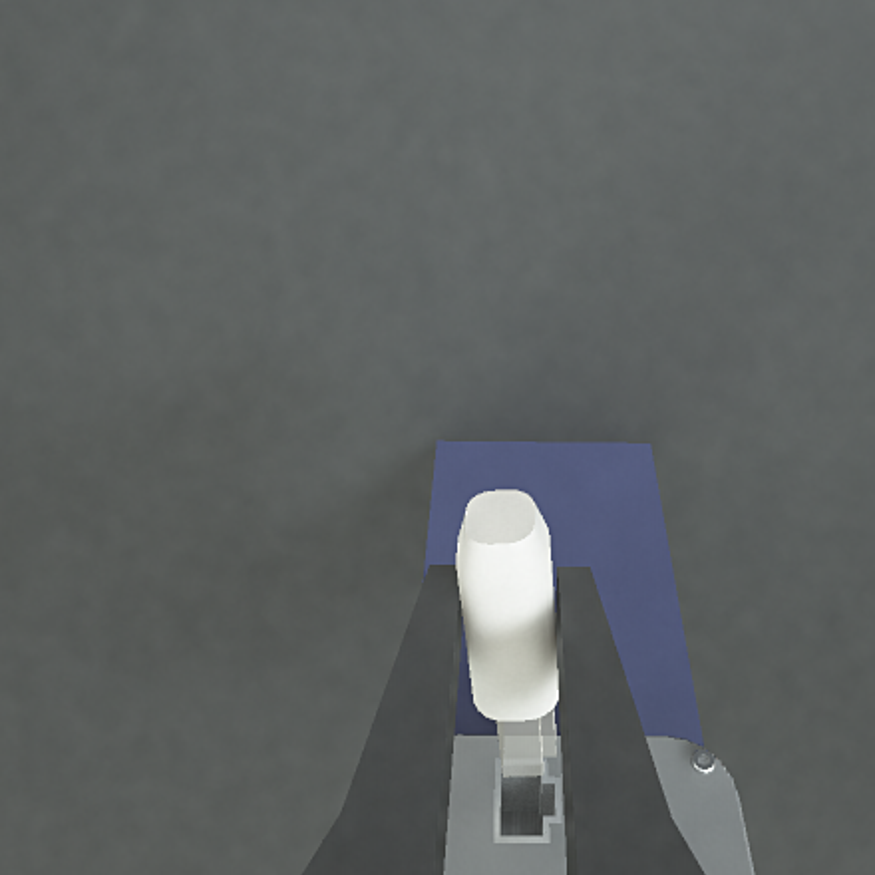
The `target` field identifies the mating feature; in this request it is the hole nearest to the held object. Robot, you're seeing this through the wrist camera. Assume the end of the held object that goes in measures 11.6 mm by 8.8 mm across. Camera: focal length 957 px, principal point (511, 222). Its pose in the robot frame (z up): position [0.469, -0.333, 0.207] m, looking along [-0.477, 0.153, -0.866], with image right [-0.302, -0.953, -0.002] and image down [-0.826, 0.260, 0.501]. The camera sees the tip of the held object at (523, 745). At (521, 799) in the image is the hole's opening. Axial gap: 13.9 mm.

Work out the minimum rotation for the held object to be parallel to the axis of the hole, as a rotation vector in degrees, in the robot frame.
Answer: [-2, -6, -5]
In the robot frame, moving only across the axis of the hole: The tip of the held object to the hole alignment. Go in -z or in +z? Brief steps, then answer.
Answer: Move right ≈ 0.0 mm, along [-0.31, -0.95, 0.04]
Move away from the camera ≈ -1.2 mm, along [-0.01, -0.04, -1.00]
z: 0.0 × 0.04 + -1.2 × -1.0 = 1.2 mm
Answer: +z
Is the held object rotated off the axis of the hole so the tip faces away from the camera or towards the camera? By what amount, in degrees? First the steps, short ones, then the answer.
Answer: If it were straight, the held object would be seen about 31° from end-on
It's seen about 38° from end-on
Its rear end leans 38 - 31 = 7° away from the camera, so its tip points towards the camera
Answer: Towards, 7°
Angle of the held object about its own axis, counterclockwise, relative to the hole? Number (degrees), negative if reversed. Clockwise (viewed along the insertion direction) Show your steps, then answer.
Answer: Across its tip, its midline runs from (497, 746) to (549, 744)
Matched to the hole, that would run from (497, 746) to (549, 744)
So it's rolled about 0°
Answer: 0
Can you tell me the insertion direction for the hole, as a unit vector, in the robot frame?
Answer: [-0.95, 0.31, 0.00]
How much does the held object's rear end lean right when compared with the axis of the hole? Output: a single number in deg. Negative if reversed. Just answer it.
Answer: -5
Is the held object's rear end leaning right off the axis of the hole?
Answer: No
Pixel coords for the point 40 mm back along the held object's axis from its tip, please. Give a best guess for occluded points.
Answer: (504, 560)
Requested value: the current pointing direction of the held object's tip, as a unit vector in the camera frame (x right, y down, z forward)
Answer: [0.08, 0.91, 0.40]
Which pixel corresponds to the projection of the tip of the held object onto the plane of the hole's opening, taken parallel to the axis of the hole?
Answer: (521, 792)
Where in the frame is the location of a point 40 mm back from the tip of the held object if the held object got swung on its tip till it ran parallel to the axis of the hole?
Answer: (528, 583)
